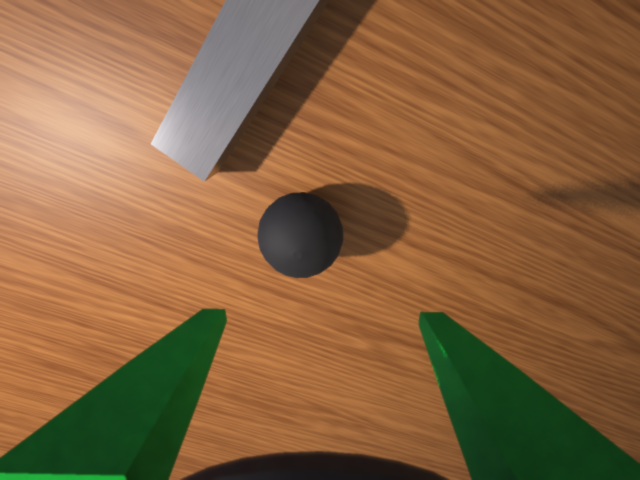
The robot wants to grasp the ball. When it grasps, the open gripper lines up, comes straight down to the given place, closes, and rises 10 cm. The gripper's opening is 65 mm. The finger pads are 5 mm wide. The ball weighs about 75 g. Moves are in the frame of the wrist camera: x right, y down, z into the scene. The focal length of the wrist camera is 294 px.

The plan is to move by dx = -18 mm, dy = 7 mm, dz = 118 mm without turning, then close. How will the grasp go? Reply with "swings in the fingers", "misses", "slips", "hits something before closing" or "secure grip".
misses

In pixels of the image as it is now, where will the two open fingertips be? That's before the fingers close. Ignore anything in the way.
(252, 282) and (340, 284)

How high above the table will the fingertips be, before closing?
44 mm
